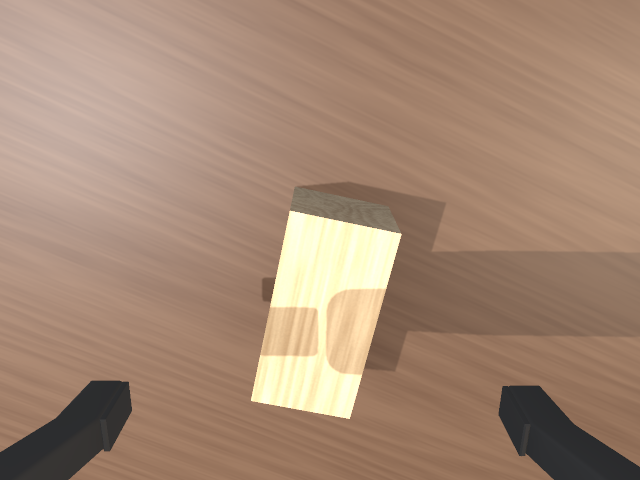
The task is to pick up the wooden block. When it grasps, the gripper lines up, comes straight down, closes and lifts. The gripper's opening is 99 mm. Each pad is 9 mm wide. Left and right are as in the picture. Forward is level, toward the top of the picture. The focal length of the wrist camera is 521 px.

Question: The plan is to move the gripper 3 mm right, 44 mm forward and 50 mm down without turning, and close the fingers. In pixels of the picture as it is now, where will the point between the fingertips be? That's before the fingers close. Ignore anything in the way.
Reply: (325, 194)

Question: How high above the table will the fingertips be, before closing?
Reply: 21 mm

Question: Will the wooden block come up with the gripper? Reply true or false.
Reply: false
